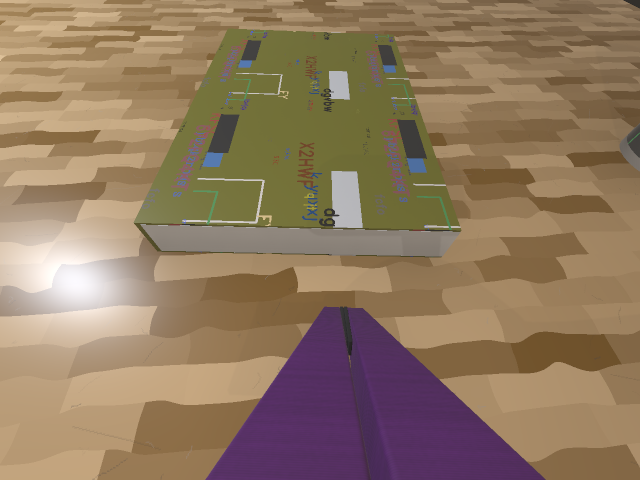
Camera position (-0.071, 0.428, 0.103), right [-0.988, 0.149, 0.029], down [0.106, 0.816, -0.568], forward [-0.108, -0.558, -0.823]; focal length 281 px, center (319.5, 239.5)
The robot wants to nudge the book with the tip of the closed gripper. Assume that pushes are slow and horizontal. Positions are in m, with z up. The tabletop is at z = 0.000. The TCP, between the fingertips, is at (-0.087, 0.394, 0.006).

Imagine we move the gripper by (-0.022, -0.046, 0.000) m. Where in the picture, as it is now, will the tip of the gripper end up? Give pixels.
(371, 210)

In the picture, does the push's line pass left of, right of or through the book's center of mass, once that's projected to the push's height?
Right of it

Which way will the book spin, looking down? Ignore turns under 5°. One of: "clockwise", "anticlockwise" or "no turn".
anticlockwise

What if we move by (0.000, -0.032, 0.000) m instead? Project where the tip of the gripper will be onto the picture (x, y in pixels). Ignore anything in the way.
(328, 239)

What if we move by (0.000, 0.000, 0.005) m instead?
(344, 307)
